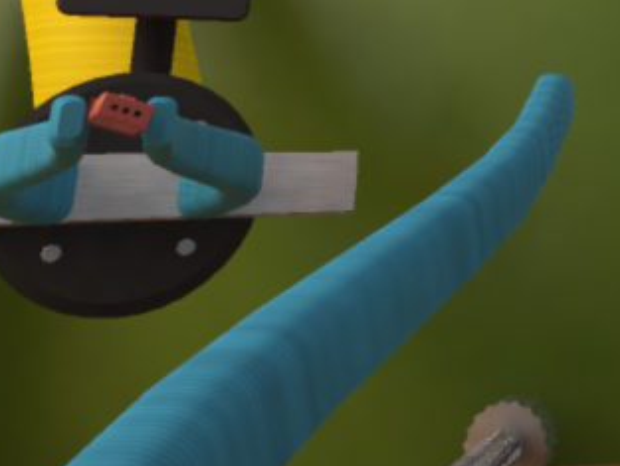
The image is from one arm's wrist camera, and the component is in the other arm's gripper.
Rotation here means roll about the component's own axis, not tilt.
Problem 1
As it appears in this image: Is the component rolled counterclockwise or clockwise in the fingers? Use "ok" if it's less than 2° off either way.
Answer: clockwise
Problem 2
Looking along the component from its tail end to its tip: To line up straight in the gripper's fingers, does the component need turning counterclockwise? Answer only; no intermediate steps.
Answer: no
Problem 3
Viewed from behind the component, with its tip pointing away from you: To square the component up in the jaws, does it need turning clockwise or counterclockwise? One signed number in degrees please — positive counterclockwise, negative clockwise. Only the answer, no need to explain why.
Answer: -17
